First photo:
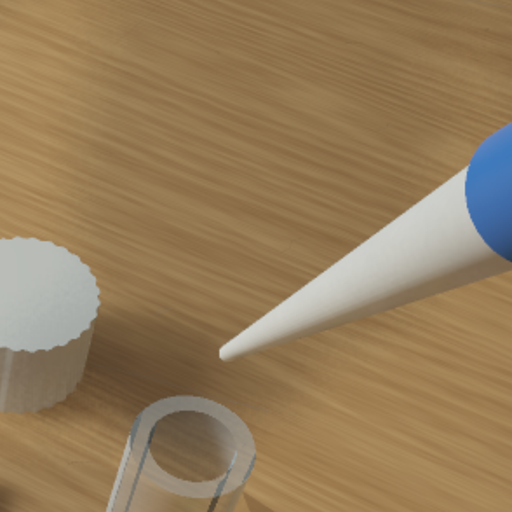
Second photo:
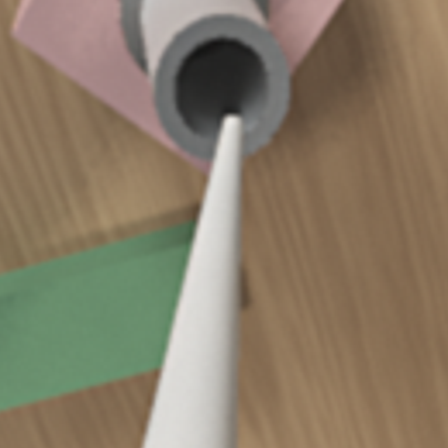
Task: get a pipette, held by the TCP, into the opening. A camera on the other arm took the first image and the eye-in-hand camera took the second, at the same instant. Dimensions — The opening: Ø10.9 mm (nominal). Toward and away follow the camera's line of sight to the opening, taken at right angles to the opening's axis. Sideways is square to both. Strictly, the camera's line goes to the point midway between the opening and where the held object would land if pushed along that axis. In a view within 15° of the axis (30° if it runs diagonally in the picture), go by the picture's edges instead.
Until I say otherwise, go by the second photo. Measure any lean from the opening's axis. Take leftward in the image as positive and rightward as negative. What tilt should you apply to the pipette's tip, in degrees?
8°

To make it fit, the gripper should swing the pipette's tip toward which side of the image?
Left

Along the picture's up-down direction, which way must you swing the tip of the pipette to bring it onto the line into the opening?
Downward

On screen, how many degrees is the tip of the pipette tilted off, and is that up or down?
26°, up

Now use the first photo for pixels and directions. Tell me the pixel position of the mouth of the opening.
(192, 445)

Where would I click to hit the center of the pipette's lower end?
(226, 353)

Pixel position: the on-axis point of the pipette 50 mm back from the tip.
(502, 212)

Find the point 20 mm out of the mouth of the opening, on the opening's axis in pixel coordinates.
(230, 344)

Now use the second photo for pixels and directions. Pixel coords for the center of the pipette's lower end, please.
(233, 124)

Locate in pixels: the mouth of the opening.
(221, 89)

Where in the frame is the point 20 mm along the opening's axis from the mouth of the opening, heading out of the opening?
(234, 128)

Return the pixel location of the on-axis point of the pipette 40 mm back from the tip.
(195, 418)

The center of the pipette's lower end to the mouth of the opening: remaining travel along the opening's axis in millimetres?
18.3 mm

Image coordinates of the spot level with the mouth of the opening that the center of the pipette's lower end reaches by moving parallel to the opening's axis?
(221, 89)

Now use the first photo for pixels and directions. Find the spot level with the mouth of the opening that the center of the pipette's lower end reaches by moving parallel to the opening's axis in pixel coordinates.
(192, 445)

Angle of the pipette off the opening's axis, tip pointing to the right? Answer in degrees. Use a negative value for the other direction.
-19

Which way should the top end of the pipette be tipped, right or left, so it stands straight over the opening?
It should be tipped left.

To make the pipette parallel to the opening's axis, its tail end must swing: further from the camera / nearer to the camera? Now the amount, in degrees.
Further, 20°

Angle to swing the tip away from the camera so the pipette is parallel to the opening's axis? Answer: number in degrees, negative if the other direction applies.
-20
